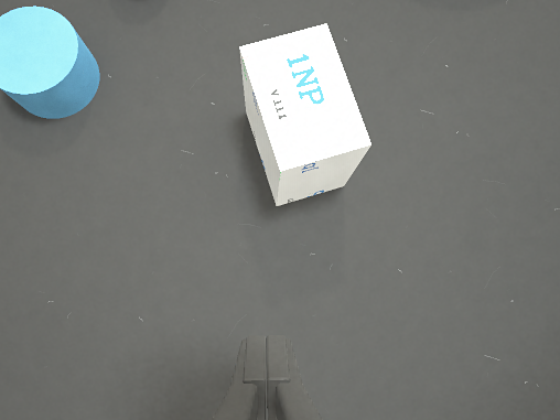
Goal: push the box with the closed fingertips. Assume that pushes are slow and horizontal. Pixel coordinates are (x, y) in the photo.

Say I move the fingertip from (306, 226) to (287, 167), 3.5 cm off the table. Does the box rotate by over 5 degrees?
Yes

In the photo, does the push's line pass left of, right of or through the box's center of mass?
Left of it

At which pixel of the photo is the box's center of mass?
(298, 125)

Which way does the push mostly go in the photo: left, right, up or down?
up
